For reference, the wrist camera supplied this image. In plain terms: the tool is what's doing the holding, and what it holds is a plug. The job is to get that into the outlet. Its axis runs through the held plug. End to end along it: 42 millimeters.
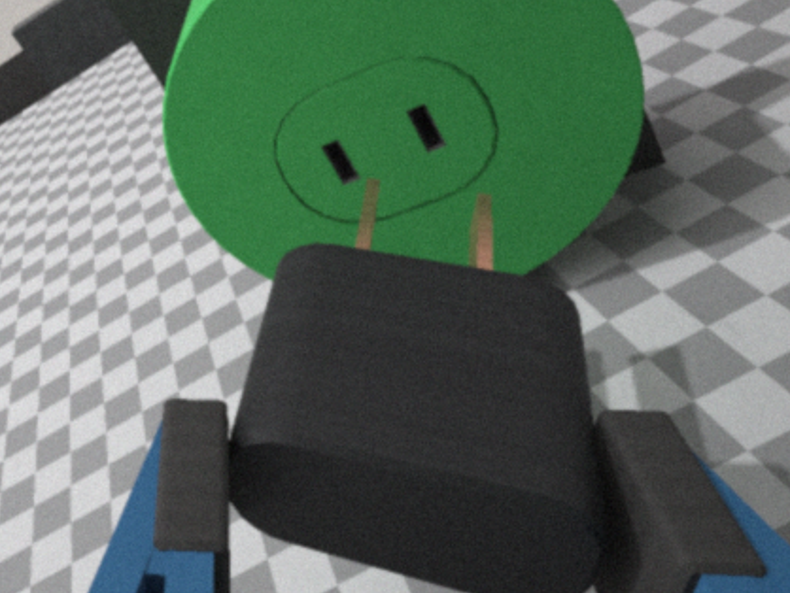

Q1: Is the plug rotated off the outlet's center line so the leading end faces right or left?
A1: Right
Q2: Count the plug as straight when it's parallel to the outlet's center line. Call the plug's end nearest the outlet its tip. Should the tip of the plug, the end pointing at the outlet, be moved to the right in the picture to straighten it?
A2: No
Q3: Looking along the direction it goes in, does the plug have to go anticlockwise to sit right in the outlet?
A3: Yes
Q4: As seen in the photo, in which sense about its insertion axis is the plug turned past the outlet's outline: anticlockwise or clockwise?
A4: clockwise
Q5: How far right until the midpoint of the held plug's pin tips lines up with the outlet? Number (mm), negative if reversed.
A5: -3.9
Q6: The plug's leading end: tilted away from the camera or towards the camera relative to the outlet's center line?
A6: Towards
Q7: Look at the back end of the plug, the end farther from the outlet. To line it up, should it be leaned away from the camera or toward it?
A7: Toward it
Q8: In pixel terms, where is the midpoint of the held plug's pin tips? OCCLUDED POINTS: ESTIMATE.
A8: (424, 204)
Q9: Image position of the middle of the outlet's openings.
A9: (382, 146)
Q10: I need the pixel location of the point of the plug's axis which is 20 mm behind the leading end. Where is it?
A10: (414, 325)
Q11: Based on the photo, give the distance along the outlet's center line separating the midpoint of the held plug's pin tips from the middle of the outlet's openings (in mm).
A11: 15.4
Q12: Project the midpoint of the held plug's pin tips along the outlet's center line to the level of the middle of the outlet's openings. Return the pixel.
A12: (410, 139)
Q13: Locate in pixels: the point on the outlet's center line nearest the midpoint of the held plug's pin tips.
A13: (392, 210)
